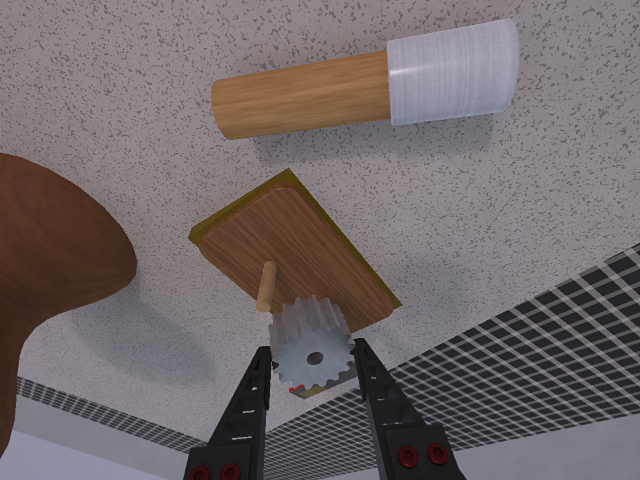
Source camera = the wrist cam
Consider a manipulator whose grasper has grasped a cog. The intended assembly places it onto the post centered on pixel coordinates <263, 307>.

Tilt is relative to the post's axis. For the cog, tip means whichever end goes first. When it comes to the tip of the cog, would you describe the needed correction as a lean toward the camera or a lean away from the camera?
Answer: Toward
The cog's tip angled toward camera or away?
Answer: away
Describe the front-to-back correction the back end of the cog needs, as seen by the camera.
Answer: Leaning away from the camera
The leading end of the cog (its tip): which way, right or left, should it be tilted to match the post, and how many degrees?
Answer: Right, 11.0°
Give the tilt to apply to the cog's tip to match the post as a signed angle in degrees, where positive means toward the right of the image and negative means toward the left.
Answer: +11.0°
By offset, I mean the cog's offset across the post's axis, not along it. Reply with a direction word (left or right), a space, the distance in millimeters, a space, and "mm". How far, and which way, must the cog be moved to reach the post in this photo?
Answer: left 18.9 mm
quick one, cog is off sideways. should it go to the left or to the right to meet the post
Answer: to the left
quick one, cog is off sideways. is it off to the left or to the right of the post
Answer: to the right
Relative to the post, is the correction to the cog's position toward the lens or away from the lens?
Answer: Toward the lens
